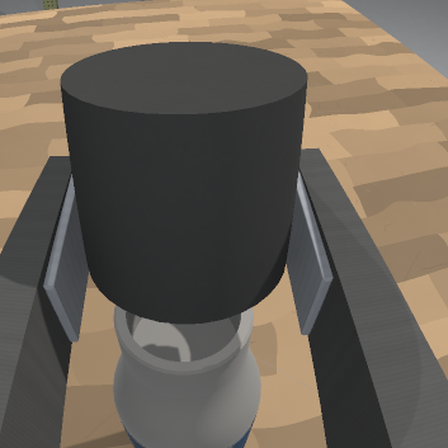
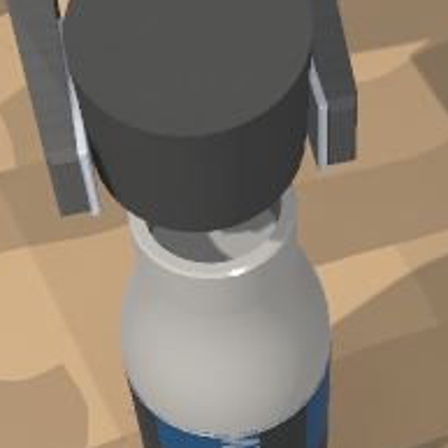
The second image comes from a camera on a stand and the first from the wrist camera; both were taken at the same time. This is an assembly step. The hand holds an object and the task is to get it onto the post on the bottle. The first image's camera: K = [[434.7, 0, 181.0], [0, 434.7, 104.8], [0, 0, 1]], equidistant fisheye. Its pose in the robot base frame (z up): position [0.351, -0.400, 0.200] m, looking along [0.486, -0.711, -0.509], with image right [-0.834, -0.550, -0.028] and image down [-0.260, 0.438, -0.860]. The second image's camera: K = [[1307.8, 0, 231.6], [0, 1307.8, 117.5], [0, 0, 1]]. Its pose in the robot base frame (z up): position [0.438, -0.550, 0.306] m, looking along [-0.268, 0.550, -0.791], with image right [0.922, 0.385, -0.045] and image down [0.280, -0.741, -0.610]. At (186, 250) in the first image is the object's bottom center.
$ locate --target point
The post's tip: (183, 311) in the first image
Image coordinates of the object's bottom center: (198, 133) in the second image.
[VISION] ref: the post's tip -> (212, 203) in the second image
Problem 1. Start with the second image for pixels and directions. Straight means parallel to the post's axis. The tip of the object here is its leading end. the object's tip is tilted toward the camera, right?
no
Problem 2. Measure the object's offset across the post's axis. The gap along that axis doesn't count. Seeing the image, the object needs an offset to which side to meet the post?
The right
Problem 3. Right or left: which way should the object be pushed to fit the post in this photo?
It should be pushed to the right.
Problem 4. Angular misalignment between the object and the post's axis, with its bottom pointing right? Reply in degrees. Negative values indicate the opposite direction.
0
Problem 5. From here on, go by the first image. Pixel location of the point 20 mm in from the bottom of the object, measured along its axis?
(185, 146)
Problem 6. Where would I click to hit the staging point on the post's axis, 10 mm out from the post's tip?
(182, 283)
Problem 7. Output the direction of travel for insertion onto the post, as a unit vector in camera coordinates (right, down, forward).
[0.03, 0.86, 0.51]
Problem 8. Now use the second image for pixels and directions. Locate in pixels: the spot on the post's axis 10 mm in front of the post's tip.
(208, 169)
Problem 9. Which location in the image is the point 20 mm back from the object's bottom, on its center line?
(192, 69)
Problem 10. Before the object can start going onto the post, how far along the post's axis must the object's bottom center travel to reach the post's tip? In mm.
19.8 mm
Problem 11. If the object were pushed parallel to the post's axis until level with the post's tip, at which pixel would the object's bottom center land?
(205, 204)
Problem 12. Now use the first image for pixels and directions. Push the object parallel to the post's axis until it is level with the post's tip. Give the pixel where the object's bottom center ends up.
(188, 311)
